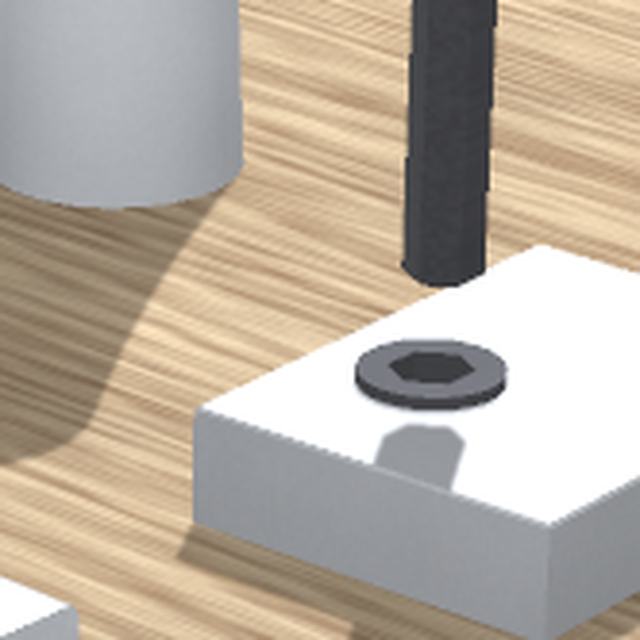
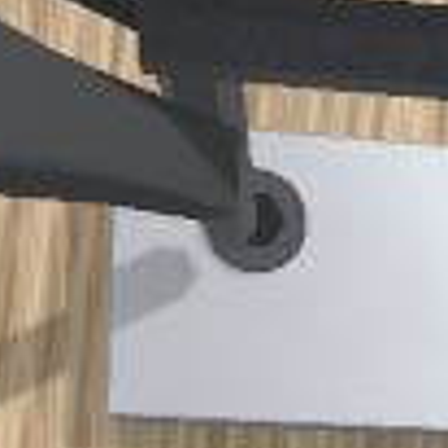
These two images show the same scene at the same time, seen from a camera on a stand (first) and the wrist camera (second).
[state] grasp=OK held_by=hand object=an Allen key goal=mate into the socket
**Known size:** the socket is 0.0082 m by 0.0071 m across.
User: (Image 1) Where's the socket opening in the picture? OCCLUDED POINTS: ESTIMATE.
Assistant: (431, 367)
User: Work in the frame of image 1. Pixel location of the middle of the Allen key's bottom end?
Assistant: (442, 275)
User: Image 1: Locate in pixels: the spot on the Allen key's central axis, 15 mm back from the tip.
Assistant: (449, 113)
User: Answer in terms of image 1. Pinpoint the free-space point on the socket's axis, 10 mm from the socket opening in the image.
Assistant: (435, 263)
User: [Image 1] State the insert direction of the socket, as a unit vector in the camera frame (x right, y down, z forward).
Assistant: [0.00, 0.82, 0.57]
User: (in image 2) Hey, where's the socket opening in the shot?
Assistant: (255, 219)
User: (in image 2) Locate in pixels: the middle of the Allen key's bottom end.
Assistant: (228, 222)
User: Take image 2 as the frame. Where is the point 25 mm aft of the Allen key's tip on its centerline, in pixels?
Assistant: (217, 170)
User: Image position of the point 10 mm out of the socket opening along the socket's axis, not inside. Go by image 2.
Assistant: (253, 201)
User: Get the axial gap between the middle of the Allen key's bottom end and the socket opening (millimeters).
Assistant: 10.6
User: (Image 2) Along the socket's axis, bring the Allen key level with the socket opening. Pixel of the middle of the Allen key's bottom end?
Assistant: (231, 240)
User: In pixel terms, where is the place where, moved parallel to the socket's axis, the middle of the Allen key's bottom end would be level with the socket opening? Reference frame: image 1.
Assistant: (438, 386)
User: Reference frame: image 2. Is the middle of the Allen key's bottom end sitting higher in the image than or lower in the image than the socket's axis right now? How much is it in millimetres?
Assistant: 3.0 mm lower
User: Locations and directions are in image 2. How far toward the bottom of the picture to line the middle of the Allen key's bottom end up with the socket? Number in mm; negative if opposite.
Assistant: -3.0
